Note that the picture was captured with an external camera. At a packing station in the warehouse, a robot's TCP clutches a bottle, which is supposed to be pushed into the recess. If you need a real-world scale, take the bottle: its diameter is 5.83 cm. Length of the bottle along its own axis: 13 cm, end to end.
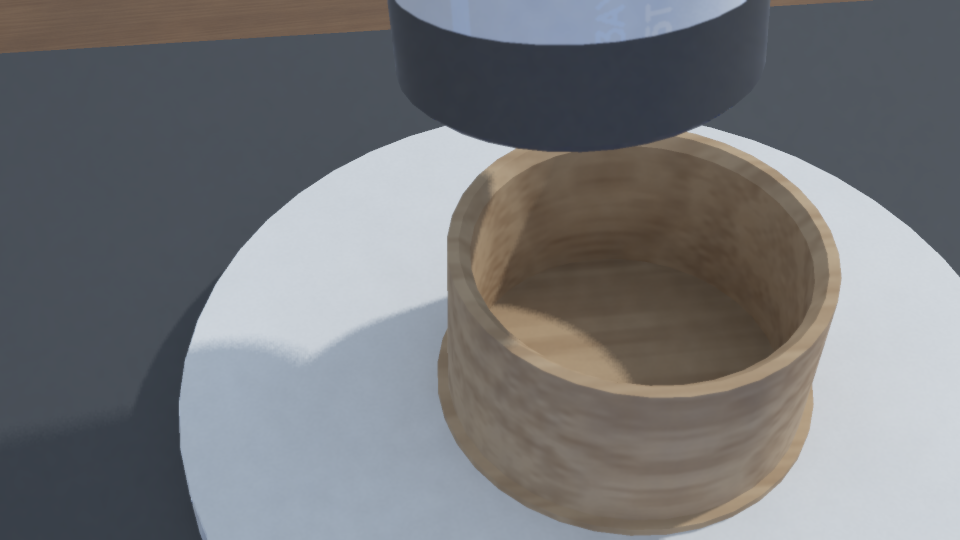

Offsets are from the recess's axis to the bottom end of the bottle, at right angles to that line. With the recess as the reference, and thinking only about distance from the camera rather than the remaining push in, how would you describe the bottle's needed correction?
Closer to the camera
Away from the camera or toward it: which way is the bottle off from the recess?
away
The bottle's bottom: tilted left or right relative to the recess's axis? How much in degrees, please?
Right, 6°
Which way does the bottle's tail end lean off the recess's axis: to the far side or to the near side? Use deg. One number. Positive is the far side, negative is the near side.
+8
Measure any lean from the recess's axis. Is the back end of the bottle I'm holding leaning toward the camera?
No.
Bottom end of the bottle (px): (578, 65)
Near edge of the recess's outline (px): (631, 375)
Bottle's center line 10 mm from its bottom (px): (577, 7)
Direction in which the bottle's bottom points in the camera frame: [0.07, 0.81, 0.59]
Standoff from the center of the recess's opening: 0.031 m
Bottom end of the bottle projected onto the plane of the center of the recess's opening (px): (566, 212)
